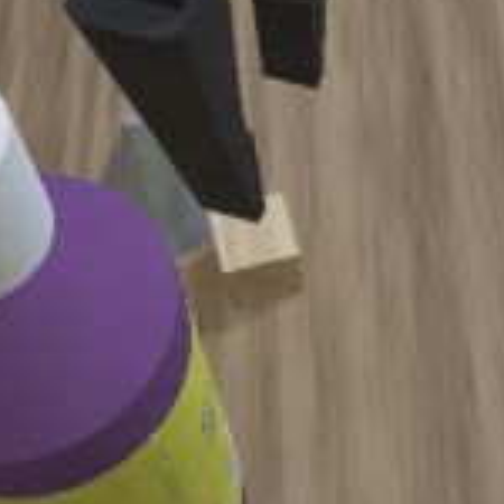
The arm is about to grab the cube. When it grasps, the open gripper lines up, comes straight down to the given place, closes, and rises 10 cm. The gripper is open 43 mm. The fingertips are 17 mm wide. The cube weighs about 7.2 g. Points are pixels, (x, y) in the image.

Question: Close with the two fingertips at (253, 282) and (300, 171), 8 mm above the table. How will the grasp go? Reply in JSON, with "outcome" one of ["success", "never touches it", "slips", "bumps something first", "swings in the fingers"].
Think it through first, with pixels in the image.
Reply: Way in: a finger hits the cube at (267, 262).
Answer: {"outcome": "bumps something first"}
